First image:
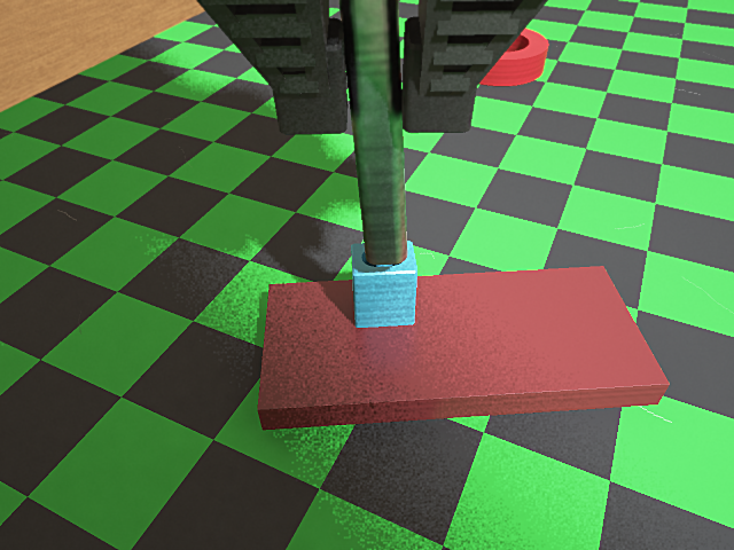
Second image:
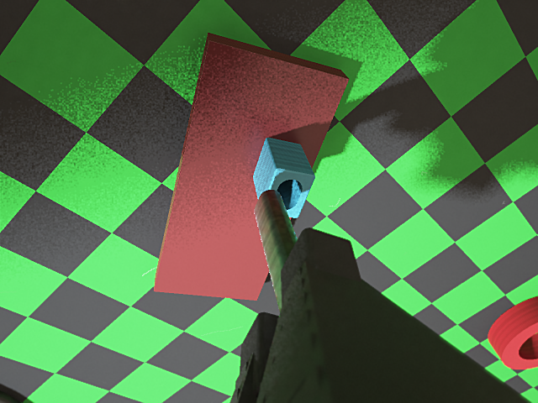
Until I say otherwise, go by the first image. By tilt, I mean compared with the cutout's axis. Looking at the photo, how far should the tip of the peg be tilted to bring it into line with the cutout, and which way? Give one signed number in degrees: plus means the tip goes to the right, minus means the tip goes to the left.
-3°

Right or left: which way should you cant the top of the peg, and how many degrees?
Right, 3 degrees

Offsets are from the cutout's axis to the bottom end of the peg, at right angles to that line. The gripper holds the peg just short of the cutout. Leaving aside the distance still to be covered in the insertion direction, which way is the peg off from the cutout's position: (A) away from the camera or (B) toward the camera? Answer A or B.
B

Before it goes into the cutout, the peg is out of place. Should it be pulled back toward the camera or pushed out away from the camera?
Pushed out

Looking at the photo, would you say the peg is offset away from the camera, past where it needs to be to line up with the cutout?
No

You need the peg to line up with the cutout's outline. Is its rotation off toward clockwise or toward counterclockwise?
It's off toward clockwise.
